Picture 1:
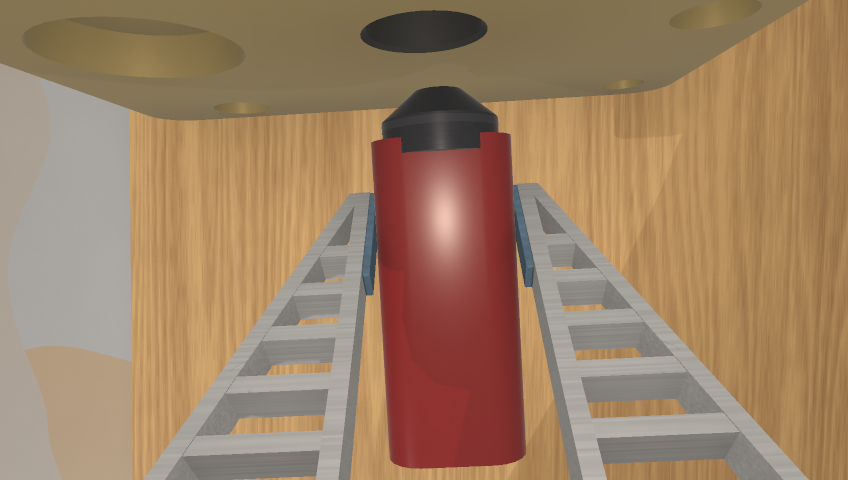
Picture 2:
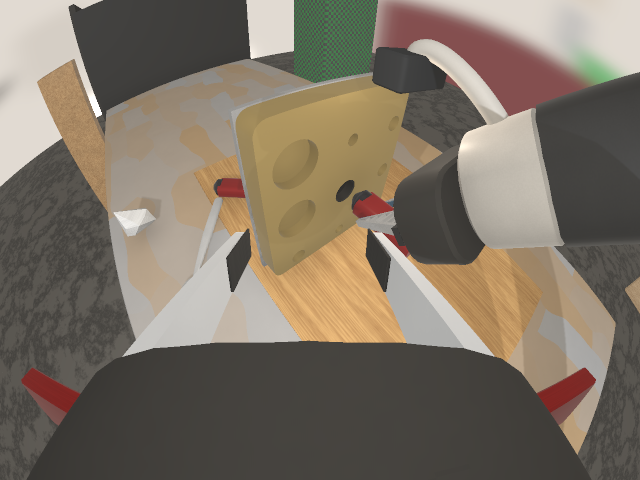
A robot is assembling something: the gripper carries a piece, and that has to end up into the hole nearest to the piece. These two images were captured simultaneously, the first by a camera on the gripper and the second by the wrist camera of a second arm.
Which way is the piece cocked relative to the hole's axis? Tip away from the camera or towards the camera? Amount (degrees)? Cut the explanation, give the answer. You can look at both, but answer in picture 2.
0 degrees
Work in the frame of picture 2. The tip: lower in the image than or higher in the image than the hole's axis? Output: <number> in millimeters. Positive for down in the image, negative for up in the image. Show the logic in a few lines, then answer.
Tip at x=355, y=196, hole at x=345, y=191
Gap along the axis ≈ 11.9 mm
Pushed straight in, it lands at x=346, y=190
Its miss has a component of 1.6 px up in the image
Scale that way ≈ 1.01 px/mm
Offset = 1.6 / 1.01 = 1.6 mm
Final answer: -1.6
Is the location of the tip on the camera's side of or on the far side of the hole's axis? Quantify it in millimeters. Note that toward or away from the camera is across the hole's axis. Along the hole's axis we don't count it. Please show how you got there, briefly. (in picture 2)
Picture 2: tip at x=355, y=196, hole at x=345, y=191
Picture 1: tip at x=438, y=91, hole at x=424, y=34
Let g be the gap along the axis, d the offset away from picture 2's camera, and s the offset downward in picture 2
s ≈ -1.6 mm
In picture 2 it looks 11.2 mm out along the axis: 0.89 g + 0.47 d = 11.2
In picture 1 it looks 2.2 mm across the axis (right is positive): 0.67 d - 0.74 s = 2.2
Solving: g = 11.8 mm, d = 1.5 mm
Final answer: 1.5 mm to the far side
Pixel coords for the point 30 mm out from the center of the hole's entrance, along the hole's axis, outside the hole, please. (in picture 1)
x=432, y=180
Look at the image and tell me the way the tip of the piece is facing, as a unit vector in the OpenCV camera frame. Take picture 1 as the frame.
[-0.06, -1.00, -0.04]
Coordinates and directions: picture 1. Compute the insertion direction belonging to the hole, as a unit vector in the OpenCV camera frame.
[-0.06, -1.00, -0.04]
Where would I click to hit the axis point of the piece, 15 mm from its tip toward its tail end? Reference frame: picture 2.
x=367, y=205
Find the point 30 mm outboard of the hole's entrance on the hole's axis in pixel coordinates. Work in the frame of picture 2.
x=368, y=208
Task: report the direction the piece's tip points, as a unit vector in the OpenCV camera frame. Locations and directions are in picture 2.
[-0.64, -0.63, 0.45]
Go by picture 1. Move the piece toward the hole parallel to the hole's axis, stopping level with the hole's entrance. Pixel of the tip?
x=434, y=33
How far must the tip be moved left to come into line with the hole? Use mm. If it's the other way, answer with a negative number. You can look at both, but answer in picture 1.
+2.2
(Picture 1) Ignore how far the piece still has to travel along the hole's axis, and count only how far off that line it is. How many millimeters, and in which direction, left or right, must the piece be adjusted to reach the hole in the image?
2.2 mm, left
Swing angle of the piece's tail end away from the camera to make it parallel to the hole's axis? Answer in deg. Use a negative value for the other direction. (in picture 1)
0
